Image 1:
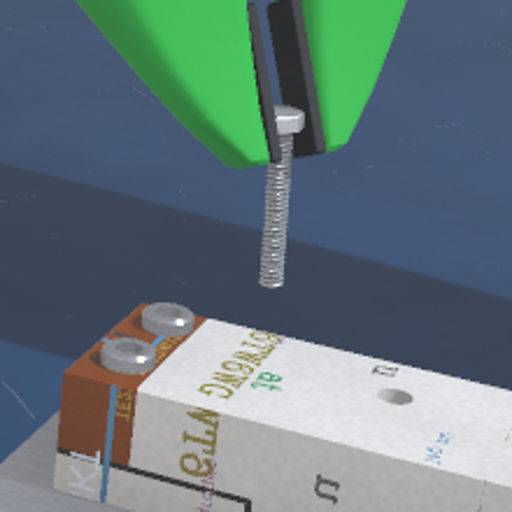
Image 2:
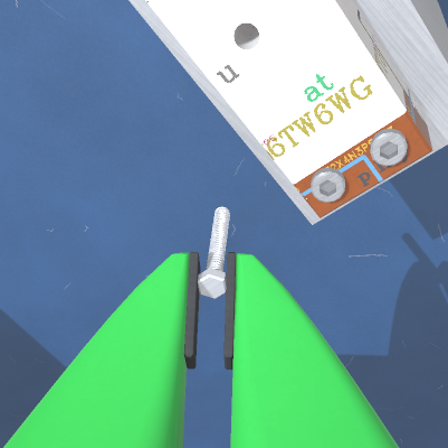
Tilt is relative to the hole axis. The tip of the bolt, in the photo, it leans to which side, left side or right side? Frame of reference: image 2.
left

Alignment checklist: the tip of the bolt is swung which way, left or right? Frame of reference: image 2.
left

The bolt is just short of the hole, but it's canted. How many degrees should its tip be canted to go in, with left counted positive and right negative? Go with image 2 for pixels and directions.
-3°

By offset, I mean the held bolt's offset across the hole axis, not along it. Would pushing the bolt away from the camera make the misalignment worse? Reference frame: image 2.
Yes
